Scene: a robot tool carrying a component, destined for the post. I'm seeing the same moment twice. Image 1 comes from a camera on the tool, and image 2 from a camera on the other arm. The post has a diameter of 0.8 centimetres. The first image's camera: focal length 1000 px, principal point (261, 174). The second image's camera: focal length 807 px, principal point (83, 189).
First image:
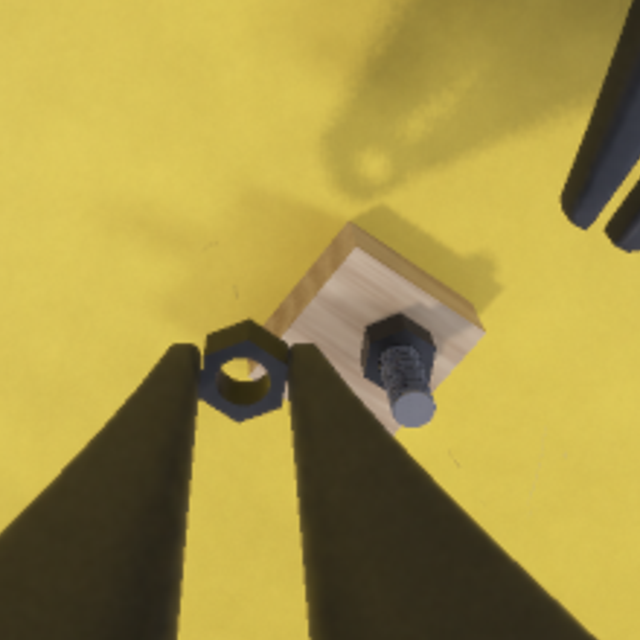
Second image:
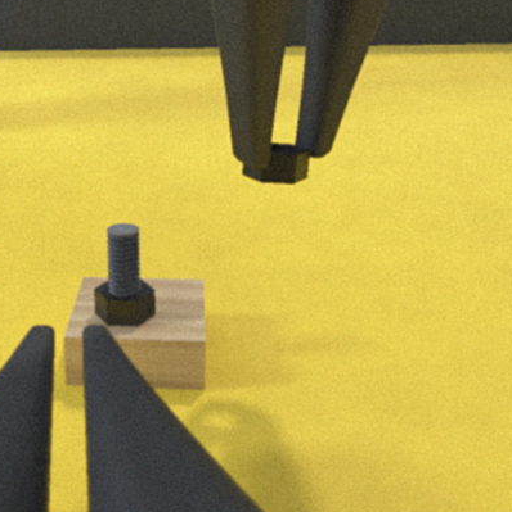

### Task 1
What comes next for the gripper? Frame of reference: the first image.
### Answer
Tilt the component's tail end 4° right, pivoting on its leading end. Shift the component 2.61 cm right and 2.30 cm away from the camera. Then push it straight on.
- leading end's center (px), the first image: (245, 358)
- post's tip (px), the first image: (414, 410)
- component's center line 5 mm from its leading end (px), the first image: (243, 375)
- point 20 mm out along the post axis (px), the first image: (436, 483)
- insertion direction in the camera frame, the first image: [-0.03, -0.35, 0.93]
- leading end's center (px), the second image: (274, 177)
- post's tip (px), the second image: (123, 228)
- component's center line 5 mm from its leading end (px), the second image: (276, 156)
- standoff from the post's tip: 1.18 cm
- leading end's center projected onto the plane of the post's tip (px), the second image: (272, 225)
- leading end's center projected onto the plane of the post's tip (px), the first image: (244, 321)
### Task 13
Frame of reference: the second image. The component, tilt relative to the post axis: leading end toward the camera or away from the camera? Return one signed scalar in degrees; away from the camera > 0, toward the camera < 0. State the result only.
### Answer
-2
